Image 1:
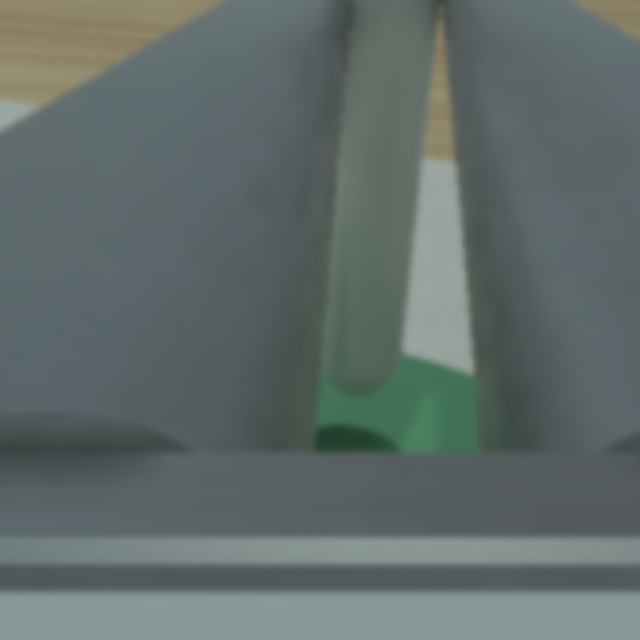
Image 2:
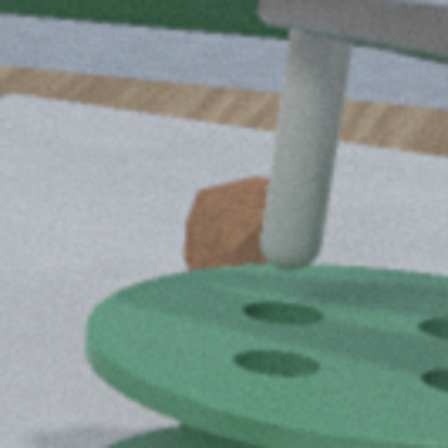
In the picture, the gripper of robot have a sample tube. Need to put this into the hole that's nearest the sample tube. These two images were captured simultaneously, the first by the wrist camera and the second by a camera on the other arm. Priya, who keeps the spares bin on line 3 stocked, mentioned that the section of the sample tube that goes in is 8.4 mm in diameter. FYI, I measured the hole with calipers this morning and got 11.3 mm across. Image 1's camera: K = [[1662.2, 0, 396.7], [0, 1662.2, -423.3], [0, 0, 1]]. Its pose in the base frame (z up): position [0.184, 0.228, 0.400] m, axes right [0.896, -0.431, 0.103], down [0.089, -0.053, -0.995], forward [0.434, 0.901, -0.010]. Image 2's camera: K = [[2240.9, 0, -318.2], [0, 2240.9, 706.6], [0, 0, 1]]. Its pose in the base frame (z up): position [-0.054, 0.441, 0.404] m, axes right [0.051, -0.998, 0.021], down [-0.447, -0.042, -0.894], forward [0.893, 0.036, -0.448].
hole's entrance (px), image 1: [346, 455]
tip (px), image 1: [355, 391]
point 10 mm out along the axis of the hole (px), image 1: [357, 353]
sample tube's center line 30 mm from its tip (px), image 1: [388, 83]
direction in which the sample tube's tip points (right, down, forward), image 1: [-0.11, 0.99, 0.01]
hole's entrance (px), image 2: [283, 313]
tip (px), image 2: [287, 270]
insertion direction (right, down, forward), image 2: [-0.02, 0.89, 0.45]
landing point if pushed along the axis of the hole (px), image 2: [281, 312]
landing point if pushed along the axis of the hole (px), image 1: [348, 454]
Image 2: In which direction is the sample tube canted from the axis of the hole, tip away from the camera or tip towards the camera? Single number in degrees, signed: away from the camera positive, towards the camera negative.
0
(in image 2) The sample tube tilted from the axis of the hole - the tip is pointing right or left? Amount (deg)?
0°
